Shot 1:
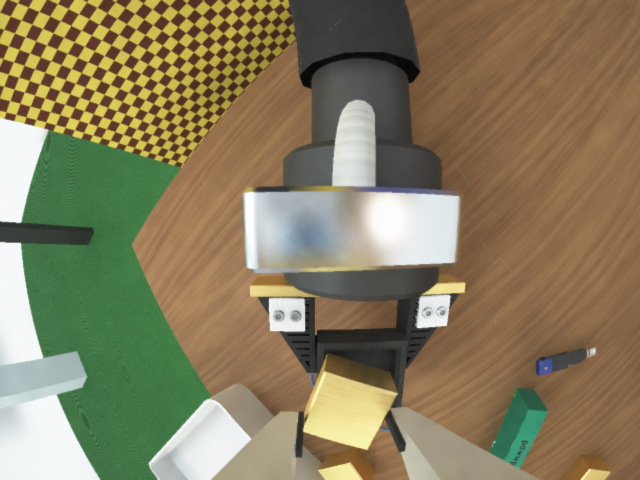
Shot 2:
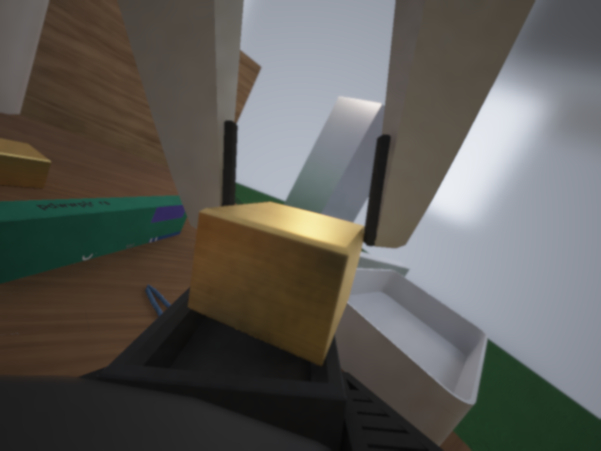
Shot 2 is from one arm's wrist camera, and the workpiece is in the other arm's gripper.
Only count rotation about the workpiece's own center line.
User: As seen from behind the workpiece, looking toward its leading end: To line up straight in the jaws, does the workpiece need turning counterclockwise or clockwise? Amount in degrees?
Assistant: 19 degrees counterclockwise
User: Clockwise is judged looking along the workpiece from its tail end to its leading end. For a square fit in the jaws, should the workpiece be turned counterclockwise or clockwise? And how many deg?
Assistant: 19 degrees counterclockwise
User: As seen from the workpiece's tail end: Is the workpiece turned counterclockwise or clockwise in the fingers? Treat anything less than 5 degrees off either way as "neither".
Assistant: Clockwise
